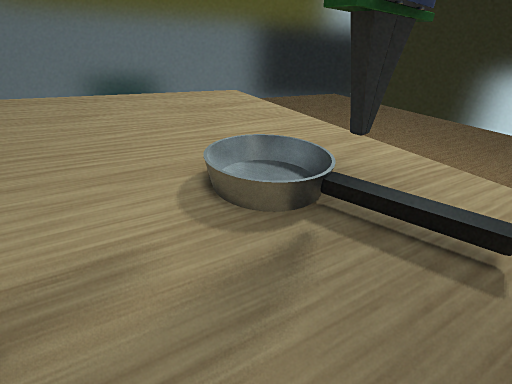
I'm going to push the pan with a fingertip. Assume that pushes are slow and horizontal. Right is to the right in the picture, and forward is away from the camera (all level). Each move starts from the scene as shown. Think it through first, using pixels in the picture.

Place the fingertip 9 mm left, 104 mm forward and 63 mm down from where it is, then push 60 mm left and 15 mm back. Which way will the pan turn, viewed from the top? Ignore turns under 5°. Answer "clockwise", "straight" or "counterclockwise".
Center of mass: (278, 176)
Path: (314, 158) to (268, 160)
Looking along the push, its line passes 57 mm right of the center of mass.
Pushing on the right turns it counterclockwise.
Answer: counterclockwise

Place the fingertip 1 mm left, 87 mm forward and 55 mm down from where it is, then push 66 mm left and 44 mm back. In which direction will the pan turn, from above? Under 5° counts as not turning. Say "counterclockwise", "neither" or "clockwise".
Center of mass: (278, 176)
Path: (324, 156) to (272, 169)
Looking along the push, its line passes 13 mm right of the center of mass.
Pushing on the right turns it counterclockwise.
Answer: counterclockwise

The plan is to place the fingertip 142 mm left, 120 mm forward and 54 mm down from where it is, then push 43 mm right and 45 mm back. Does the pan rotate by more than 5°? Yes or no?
Center of mass: (278, 176)
Path: (211, 142) to (243, 157)
Looking along the push, its line passes 1 mm left of the center of mass.
That leaves almost no lever to turn it.
Answer: No
